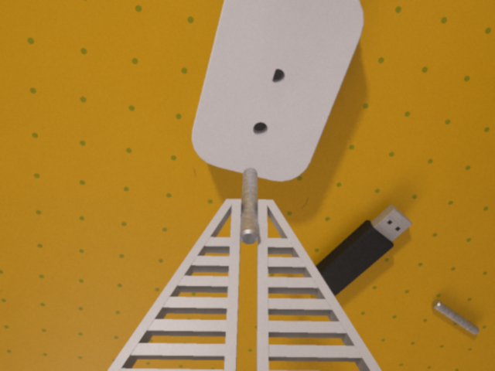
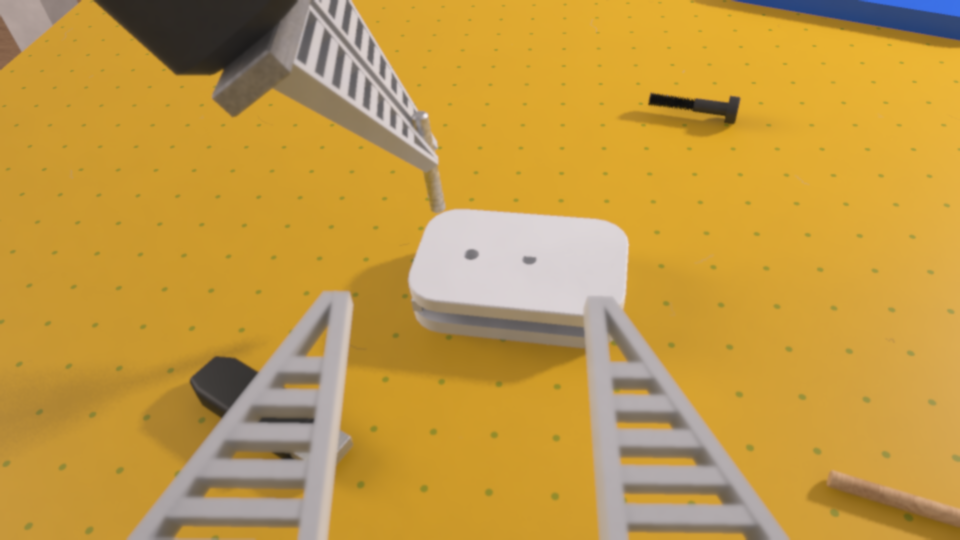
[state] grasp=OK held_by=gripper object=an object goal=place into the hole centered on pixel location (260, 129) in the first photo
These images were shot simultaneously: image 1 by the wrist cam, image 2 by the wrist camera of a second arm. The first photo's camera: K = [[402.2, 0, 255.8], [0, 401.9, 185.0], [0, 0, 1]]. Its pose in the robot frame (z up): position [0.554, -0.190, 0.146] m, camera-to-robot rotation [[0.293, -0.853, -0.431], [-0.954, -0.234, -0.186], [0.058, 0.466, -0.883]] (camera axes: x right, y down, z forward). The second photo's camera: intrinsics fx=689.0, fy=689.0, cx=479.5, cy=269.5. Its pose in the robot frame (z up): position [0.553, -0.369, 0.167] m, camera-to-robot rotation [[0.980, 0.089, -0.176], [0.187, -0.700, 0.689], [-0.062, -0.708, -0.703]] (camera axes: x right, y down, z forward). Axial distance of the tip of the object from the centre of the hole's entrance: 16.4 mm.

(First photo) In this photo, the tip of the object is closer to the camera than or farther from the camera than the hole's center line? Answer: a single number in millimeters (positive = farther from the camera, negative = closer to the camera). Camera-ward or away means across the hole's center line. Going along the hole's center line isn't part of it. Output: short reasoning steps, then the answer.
The first photo: leading end at [250, 173], hole at [260, 129]
The second photo: leading end at [438, 209], hole at [471, 254]
Let g be the gap along the axis, d the offset away from the first photo's camera, and s the offset to the right in the first photo
s ≈ -5.4 mm
In the first photo it looks 12.9 mm out along the axis: 0.35 g + 0.94 d + 0.05 s = 12.9
In the second photo it looks 14.7 mm out along the axis: 0.73 g - 0.11 d - 0.68 s = 14.7
Solving: g = 16.3 mm, d = 7.9 mm
=> 7.9

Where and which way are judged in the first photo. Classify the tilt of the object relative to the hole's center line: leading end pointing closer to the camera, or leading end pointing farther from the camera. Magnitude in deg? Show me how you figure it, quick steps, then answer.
If it were straight, the object would be seen about 26° from end-on
It's seen about 29° from end-on
Its back end leans 29 - 26 = 3° farther from the camera, so its leading end points closer to the camera
=> 3 deg closer

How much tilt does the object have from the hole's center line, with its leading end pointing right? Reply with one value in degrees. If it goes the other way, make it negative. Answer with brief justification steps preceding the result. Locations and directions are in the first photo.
Leading end at [250, 173]
30 mm back along its center line: [249, 230]
If it were straight, that would be at [255, 225]
The difference has a component of 7.2 px left
At about 3.95 px/mm, that's 7.2 / 3.95 = 1.8 mm
Its back end leans asin(1.8 / 30) = 3° that way, so its leading end points right
=> 3

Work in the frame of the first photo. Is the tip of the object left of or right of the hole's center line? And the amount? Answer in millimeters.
5.4 mm left
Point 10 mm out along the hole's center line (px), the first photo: [262, 139]
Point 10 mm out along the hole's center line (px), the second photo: [469, 231]
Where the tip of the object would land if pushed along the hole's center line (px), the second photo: [443, 248]
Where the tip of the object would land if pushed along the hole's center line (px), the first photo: [248, 152]

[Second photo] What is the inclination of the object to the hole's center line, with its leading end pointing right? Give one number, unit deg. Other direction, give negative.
3

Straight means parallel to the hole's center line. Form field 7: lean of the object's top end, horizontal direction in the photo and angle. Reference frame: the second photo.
Left, 3°
